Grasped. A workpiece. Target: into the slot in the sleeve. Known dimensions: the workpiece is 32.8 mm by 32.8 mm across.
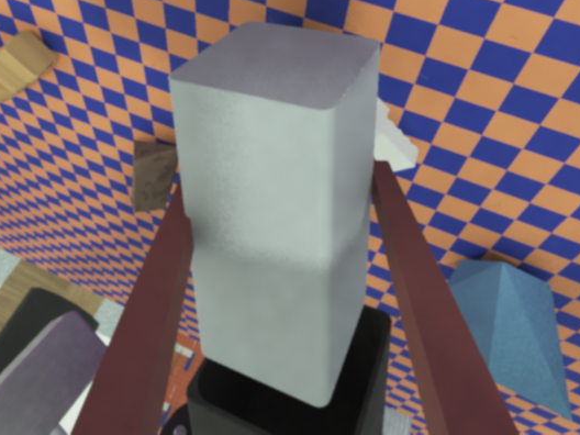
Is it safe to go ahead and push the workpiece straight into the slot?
Yes. It's lined up and straight, so push it straight in.
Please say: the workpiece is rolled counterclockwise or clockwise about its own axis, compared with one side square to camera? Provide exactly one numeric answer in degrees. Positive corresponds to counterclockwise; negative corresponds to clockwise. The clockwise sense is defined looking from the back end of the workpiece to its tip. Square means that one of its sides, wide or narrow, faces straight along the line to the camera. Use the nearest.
-25
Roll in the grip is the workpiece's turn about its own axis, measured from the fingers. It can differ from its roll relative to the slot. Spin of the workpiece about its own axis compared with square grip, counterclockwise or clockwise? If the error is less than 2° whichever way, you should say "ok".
clockwise
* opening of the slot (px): [295, 351]
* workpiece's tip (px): [287, 321]
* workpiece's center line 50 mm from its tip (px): [283, 158]
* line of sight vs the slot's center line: 35°
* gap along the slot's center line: 9 mm
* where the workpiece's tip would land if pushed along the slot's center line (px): [288, 346]
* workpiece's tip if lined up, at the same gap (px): [294, 326]
